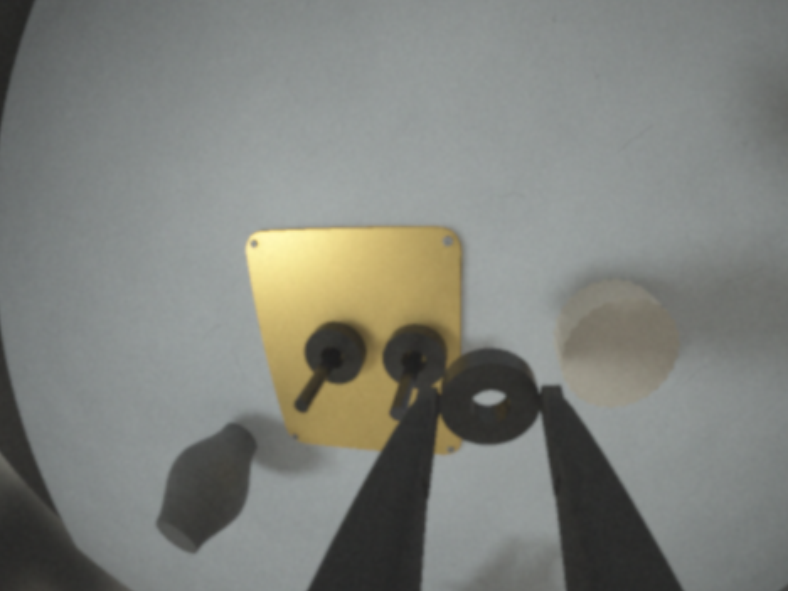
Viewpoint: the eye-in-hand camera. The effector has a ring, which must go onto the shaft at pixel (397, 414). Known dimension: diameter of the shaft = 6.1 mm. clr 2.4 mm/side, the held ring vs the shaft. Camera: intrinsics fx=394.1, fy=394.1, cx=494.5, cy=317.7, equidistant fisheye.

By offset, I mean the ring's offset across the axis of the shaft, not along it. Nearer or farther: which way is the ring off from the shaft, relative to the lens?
Nearer
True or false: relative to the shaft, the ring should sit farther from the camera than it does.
True
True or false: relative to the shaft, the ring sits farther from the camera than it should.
False
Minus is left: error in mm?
26.5 mm
